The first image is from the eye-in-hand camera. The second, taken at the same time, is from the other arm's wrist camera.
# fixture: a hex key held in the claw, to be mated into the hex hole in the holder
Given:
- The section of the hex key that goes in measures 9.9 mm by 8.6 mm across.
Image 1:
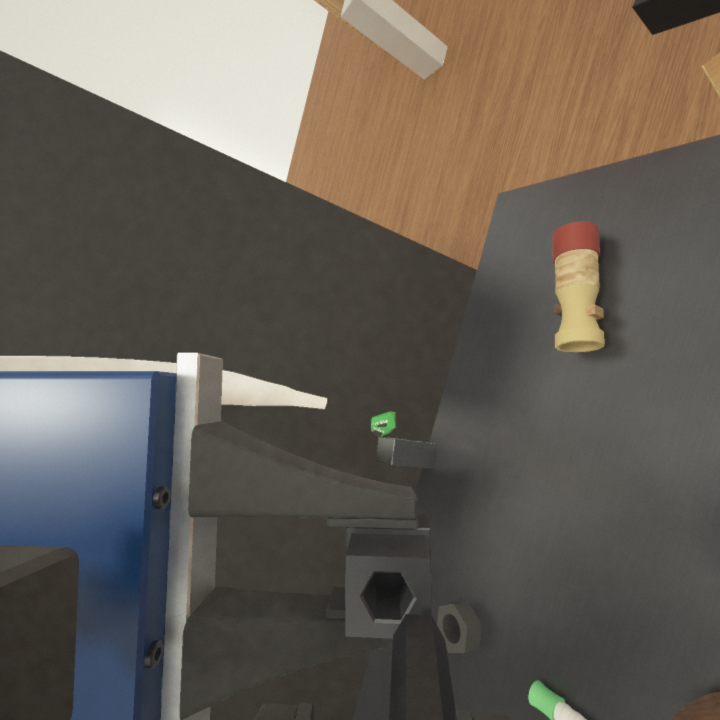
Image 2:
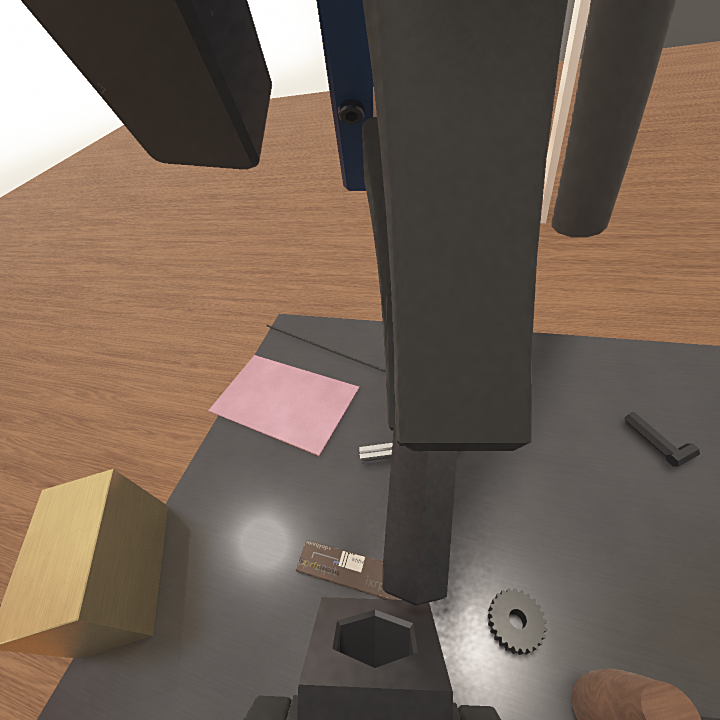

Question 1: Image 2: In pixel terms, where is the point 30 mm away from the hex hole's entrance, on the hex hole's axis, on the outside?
(377, 393)

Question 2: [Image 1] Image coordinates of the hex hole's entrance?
(388, 597)

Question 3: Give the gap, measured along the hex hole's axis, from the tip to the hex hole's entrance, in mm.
3.1 mm

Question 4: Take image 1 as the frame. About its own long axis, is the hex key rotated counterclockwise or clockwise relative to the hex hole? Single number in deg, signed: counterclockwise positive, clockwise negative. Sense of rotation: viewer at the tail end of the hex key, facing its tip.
0

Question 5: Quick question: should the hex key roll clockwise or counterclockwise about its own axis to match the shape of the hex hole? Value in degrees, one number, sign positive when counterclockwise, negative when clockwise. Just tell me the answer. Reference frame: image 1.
0

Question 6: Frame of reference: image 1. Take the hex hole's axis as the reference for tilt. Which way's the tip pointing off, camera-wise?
Toward the camera.

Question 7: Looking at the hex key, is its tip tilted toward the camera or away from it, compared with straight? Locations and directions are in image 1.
toward

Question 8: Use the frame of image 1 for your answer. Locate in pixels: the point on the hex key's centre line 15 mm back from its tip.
(422, 703)

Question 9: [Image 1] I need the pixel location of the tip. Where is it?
(418, 635)

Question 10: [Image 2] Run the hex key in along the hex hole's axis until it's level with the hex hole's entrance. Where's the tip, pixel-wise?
(412, 610)

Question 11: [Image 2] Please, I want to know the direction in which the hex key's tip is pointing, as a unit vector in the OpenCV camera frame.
[-0.08, 1.00, -0.05]

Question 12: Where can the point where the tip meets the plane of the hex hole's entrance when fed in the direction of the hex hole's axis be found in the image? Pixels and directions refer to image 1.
(417, 625)

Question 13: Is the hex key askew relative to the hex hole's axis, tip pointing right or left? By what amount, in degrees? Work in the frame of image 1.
Right, 3°

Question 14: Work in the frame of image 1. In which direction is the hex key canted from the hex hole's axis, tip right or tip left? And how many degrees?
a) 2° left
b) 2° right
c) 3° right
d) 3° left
c

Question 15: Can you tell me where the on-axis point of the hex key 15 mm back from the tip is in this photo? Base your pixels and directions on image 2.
(420, 479)

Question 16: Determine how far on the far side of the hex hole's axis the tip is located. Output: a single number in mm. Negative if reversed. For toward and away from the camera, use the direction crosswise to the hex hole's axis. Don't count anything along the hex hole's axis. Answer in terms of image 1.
5.6

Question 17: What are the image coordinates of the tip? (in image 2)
(412, 587)

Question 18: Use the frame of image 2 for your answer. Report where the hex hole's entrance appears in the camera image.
(374, 635)

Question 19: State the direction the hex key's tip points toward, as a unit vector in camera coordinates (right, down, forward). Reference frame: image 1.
[0.12, 0.02, 0.99]
